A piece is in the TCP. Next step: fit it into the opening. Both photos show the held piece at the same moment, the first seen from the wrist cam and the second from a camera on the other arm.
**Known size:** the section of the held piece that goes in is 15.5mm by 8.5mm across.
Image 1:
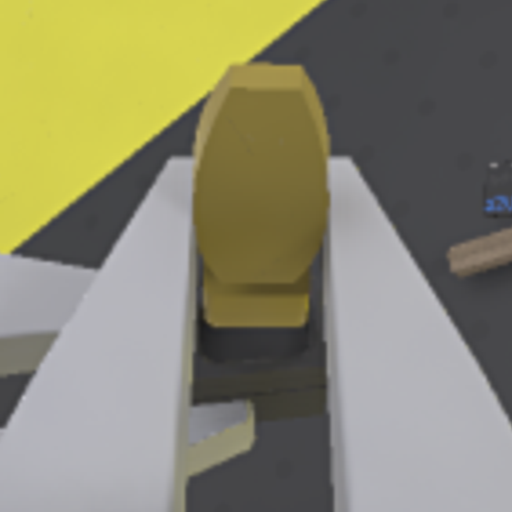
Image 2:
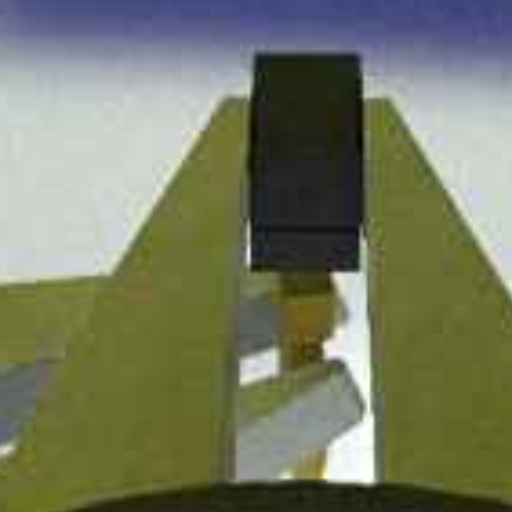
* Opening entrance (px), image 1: [254, 325]
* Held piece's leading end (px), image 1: [255, 302]
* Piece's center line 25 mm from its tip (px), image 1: [259, 222]
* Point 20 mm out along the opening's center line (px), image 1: [256, 268]
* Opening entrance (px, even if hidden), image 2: [306, 218]
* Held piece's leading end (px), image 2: [303, 259]
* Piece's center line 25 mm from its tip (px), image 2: [303, 359]
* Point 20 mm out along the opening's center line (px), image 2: [305, 304]
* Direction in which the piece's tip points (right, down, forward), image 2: [0.02, -0.75, -0.66]
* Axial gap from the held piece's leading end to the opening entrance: 9.4 mm
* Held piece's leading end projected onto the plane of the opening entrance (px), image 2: [303, 218]
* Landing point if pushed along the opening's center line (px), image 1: [254, 328]
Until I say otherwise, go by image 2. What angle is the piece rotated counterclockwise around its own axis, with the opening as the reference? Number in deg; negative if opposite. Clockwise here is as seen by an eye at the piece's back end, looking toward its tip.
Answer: -7
